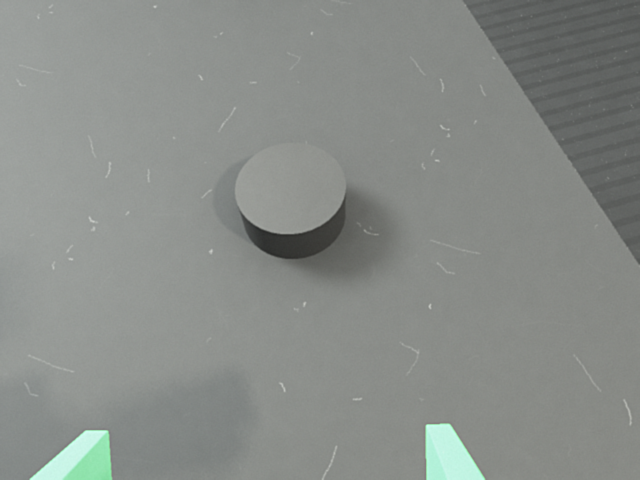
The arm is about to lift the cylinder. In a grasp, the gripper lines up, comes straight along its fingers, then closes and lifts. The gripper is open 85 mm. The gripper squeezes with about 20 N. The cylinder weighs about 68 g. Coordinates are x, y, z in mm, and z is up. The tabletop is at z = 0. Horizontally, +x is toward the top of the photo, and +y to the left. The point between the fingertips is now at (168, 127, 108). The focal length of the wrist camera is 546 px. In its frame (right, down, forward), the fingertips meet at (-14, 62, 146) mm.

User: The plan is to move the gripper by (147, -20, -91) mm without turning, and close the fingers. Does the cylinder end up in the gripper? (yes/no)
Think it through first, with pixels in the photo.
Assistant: Open fingertips: (258, 202) and (414, 197)
Their height above the table: 17 mm
Way in: a finger hits the cylinder at (254, 224).
Answer: no

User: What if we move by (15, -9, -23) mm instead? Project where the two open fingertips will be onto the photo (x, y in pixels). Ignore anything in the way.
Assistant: (174, 428) and (442, 424)

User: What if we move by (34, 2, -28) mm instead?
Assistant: (154, 376) and (401, 371)

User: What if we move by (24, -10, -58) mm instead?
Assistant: (205, 423) and (428, 419)

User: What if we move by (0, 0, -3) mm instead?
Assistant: (115, 474) and (425, 469)

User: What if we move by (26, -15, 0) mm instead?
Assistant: (177, 375) and (469, 369)

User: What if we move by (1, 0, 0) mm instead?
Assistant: (111, 468) and (426, 463)

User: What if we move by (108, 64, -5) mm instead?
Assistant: (1, 166) and (224, 159)
